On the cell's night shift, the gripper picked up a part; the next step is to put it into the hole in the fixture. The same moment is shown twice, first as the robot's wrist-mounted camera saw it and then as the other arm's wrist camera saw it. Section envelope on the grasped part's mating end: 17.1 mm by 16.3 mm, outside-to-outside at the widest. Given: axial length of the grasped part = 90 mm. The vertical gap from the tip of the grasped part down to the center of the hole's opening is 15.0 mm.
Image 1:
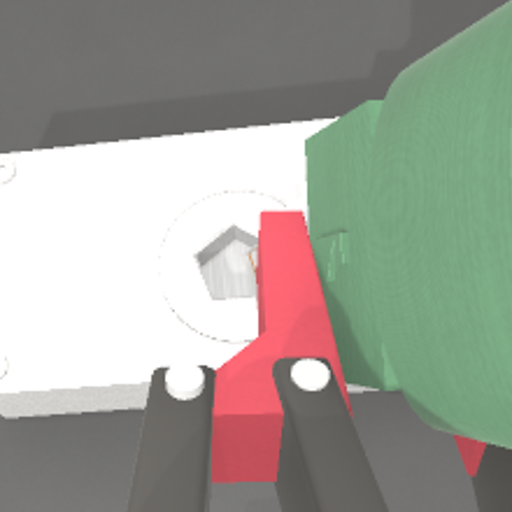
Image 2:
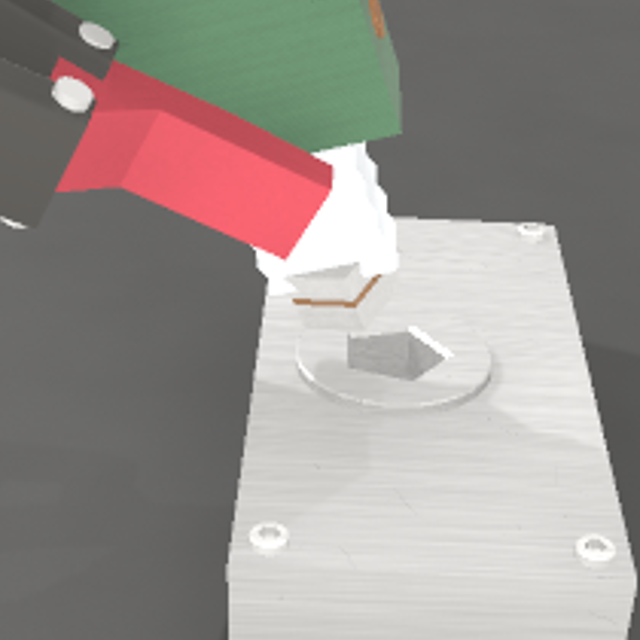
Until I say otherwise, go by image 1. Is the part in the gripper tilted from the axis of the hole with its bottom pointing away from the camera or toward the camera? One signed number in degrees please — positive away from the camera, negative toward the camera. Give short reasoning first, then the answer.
Bottom at (282,270)
50 mm back along its center line: (399,248)
If it were straight, that would be at (281,145)
The difference has a component of 98.4 px toward the camera
At about 6.6 px/mm, that's 98.4 / 6.6 = 14.9 mm
Its rear end leans asin(14.9 / 50) = 17° that way, so its bottom points away from the camera
=> 17

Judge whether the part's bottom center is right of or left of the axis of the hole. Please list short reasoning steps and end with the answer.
Bottom at (282,270), hole at (236,262)
Gap along the axis ≈ 15.0 mm
Pushed straight in, it lands at (282,295)
Its miss has a component of 43.0 px right
Scale that way ≈ 4.72 px/mm
Offset = 43.0 / 4.72 = 9.1 mm
=> Right

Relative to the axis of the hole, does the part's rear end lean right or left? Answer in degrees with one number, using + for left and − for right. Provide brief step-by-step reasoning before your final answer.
Bottom at (282,270)
50 mm back along its center line: (399,248)
If it were straight, that would be at (281,145)
The difference has a component of 107.0 px right
At about 7.4 px/mm, that's 107.0 / 7.4 = 14.5 mm
Its rear end leans asin(14.5 / 50) = 17° that way, so its bottom points left
=> -17

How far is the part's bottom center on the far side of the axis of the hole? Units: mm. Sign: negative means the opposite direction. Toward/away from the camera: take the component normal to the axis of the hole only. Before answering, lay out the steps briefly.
Image 1: bottom at (282,270), hole at (236,262)
Image 2: bottom at (349,298), hole at (394,351)
Let g be the gap along the axis, d the offset away from image 1's camera, and s the offset to the right in image 1
s ≈ 9.1 mm
In image 1 it looks -2.8 mm out along the axis: 0.36 g + 0.93 d - 0.07 s = -2.8
In image 2 it looks 8.2 mm out along the axis: 0.86 g + 0.01 d - 0.51 s = 8.2
Solving: g = 15.0 mm, d = -8.1 mm
=> -8.1
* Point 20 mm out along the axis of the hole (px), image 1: (231,225)
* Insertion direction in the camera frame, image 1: [0.13, 0.41, 0.90]
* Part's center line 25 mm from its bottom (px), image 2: (303,184)
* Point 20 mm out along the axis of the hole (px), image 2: (401,248)
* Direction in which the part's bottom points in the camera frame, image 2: [0.25, 0.61, 0.75]
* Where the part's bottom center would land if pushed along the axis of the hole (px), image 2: (345,376)
